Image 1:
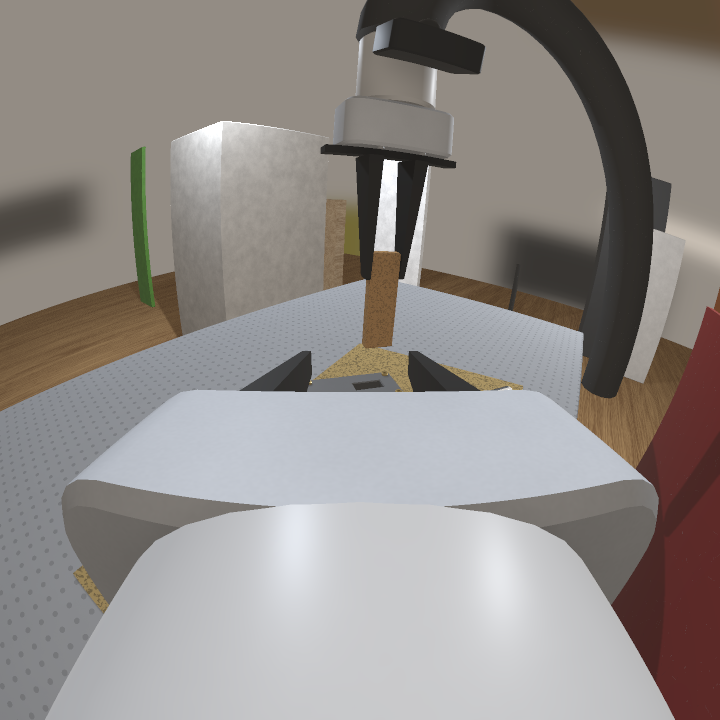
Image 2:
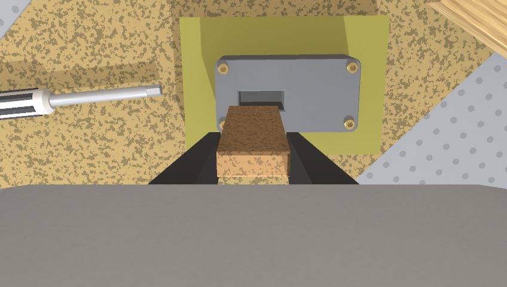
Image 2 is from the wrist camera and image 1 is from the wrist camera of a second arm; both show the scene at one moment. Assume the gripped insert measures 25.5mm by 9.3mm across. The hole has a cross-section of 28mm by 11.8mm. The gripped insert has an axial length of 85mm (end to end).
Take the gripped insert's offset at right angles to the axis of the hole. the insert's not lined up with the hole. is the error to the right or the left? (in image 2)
to the left
